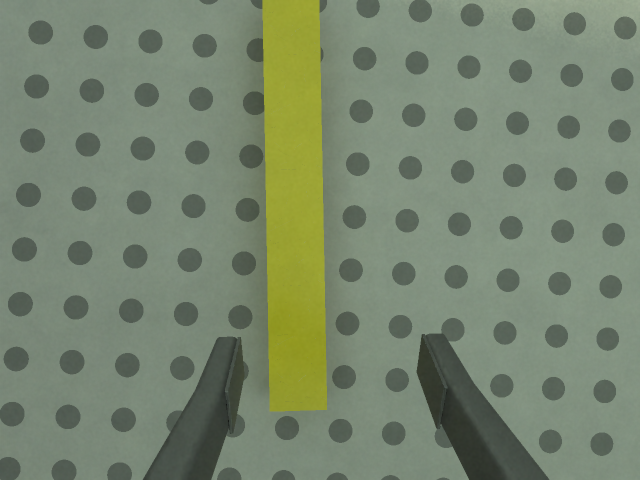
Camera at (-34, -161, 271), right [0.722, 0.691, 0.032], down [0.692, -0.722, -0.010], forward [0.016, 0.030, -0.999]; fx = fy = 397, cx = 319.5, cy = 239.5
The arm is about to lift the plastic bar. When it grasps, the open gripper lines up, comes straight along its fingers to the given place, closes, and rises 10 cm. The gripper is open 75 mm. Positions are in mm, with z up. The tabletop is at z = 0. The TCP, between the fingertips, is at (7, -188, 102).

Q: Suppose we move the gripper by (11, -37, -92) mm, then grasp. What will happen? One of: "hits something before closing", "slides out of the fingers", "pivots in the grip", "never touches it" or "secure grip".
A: secure grip
